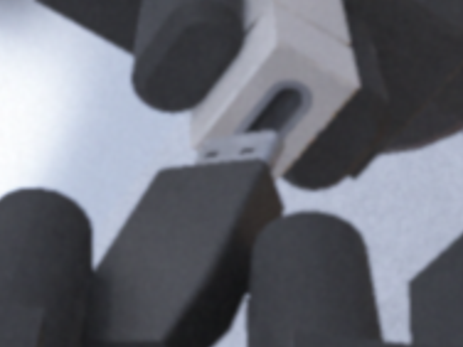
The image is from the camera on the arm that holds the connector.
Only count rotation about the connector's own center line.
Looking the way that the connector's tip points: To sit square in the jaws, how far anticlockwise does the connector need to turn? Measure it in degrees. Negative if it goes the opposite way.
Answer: -25
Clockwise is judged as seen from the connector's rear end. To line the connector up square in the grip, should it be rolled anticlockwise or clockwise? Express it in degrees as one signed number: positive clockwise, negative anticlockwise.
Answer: 25
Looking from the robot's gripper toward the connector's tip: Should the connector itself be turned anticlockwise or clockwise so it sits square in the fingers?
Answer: clockwise
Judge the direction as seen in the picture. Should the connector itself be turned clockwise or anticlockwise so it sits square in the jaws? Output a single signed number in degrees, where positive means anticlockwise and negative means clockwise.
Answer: -25
